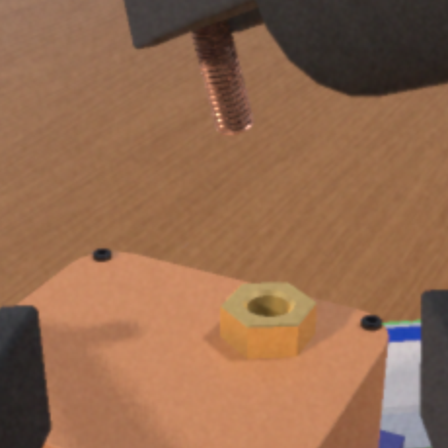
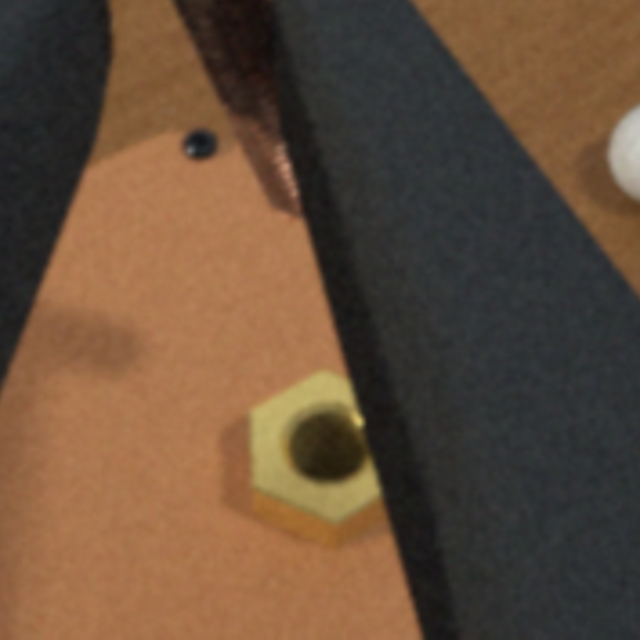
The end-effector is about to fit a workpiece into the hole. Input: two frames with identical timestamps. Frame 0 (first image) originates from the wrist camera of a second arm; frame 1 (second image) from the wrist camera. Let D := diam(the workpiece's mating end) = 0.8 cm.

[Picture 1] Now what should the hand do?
Tilt the workpiece's rear end 13.2° right and 6.4° away from the camera, pivoting on its tip. Move the workpiece 7.2 mm right and 6.9 mm toward the camera. Then slide it straight in.
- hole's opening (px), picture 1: (268, 303)
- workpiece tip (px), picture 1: (235, 126)
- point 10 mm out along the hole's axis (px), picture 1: (269, 260)
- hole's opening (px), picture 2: (328, 443)
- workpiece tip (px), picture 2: (305, 189)
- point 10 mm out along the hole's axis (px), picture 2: (330, 403)
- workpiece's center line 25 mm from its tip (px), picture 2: (229, 15)
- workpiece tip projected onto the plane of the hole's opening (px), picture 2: (305, 370)
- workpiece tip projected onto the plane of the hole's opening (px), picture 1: (234, 286)
